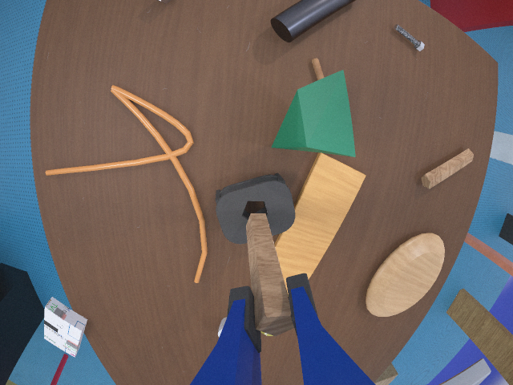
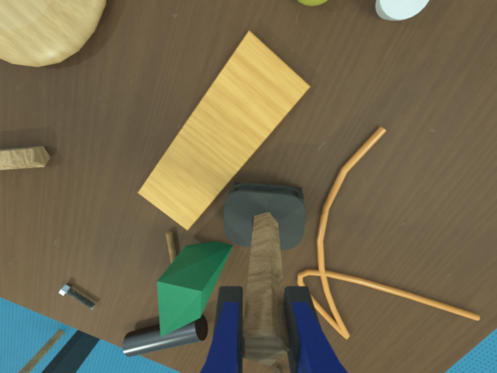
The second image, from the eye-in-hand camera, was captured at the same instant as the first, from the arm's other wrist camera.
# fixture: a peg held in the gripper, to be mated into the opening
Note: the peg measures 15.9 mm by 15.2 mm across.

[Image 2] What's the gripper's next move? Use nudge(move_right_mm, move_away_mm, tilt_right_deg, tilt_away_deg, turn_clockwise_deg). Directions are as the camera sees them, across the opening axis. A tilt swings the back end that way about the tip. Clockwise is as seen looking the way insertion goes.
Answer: nudge(-0.2, 4.8, -3, 1, 2)
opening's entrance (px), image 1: (255, 211)
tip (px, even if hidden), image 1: (257, 221)
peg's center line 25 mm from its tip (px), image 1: (261, 241)
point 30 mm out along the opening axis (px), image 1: (261, 232)
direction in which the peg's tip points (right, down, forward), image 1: [-0.08, -0.35, 0.93]
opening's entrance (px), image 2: (264, 224)
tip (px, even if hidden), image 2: (264, 222)
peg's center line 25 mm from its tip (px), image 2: (264, 244)
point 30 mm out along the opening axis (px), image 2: (260, 251)
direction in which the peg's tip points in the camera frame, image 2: [0.08, -0.34, 0.94]
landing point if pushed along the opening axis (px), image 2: (265, 218)
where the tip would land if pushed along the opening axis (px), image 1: (256, 218)
